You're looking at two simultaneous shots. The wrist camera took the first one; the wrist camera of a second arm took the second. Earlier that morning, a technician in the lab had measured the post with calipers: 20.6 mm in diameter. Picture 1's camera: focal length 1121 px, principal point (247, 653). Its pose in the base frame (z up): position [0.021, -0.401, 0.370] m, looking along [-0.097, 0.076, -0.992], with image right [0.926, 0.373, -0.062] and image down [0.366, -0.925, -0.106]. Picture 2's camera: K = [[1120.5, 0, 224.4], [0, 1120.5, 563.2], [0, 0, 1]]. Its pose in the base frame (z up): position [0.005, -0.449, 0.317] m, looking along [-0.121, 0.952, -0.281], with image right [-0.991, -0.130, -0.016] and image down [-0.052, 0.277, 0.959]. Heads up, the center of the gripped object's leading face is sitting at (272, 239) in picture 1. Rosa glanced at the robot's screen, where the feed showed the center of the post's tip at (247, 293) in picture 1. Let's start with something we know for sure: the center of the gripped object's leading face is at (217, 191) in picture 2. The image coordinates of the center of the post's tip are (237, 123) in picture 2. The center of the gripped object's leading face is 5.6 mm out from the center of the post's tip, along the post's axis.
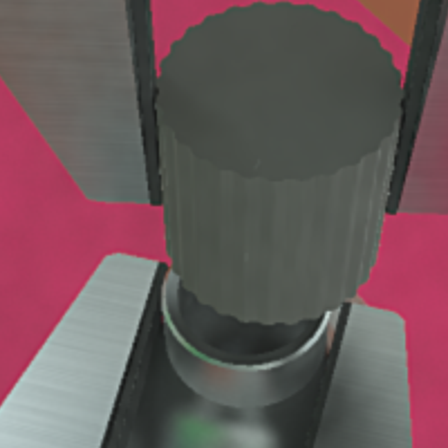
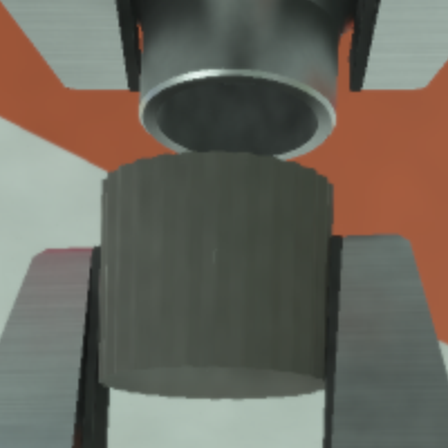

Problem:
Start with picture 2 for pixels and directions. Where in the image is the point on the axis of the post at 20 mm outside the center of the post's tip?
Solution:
(228, 311)

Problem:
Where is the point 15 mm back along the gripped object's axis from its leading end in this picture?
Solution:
(215, 330)

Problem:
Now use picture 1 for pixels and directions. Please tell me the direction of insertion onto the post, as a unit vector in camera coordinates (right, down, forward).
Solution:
[-0.02, 0.30, 0.95]

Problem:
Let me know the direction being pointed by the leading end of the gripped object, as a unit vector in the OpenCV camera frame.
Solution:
[-0.02, 0.39, 0.92]

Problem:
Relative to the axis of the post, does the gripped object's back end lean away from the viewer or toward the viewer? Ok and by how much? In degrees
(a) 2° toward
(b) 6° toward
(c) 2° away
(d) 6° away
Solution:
d

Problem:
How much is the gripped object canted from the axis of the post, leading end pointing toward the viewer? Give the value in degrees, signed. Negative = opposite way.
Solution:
6

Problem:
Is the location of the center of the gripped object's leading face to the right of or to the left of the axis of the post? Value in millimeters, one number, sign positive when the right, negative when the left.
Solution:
2.7

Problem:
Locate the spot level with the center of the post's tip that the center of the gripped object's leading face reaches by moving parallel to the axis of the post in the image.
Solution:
(270, 269)

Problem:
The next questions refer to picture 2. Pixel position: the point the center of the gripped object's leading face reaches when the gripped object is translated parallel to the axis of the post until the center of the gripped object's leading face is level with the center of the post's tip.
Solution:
(219, 141)

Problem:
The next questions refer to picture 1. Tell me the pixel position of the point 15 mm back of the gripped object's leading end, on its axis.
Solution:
(277, 134)

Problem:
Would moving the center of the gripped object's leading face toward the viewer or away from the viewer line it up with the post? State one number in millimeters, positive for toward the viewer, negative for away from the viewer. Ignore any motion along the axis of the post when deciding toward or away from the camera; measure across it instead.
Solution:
3.7

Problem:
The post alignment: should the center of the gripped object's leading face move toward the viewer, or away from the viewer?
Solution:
Toward
